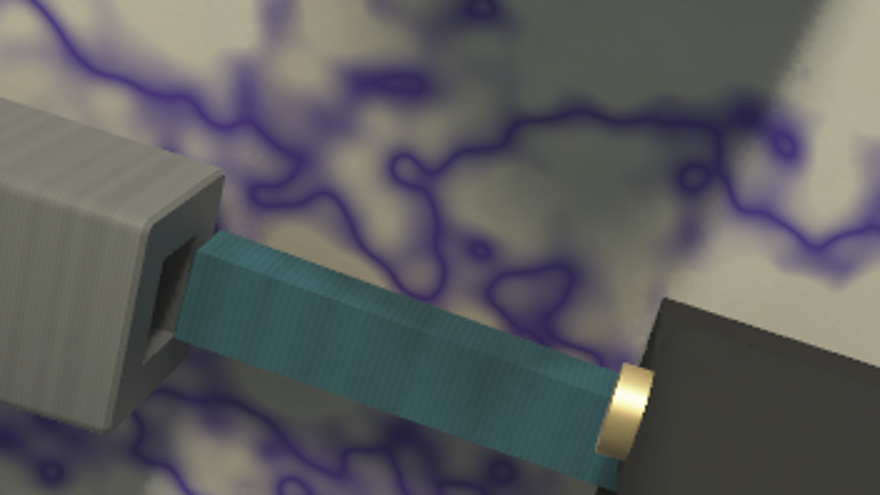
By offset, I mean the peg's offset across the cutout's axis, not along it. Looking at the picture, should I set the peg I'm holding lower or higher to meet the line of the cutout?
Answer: lower

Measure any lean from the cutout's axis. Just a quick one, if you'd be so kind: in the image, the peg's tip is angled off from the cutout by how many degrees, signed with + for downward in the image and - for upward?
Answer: -2°

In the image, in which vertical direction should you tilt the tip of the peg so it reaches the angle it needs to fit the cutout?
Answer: Down

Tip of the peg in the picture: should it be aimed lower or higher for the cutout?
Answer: lower

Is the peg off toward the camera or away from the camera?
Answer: away from the camera

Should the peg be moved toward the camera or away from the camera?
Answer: toward the camera
